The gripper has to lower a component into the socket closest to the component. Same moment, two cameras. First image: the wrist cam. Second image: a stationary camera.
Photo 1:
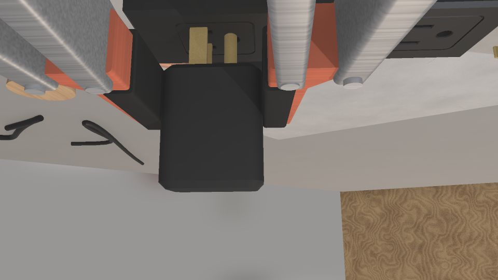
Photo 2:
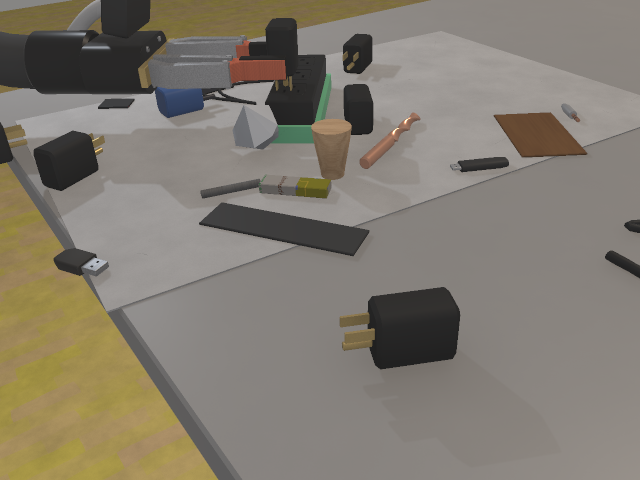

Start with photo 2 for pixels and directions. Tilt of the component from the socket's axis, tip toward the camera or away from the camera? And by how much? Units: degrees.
0°

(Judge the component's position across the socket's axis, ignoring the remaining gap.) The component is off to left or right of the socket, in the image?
Left

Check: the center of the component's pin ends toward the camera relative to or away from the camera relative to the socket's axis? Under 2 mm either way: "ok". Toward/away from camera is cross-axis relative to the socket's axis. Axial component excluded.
ok

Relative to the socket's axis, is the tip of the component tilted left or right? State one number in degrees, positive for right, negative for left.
0
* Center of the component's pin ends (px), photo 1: (215, 35)
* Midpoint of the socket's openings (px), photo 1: (217, 40)
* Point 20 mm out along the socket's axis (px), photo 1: (217, 88)
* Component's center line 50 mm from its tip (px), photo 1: (213, 167)
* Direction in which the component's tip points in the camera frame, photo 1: [-0.01, -0.98, 0.20]
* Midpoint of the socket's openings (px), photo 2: (291, 88)
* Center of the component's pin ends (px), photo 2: (285, 87)
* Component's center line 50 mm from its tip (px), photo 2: (281, 32)
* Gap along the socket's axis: 1 mm
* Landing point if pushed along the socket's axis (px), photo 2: (285, 89)
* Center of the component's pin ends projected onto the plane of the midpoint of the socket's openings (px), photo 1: (215, 32)
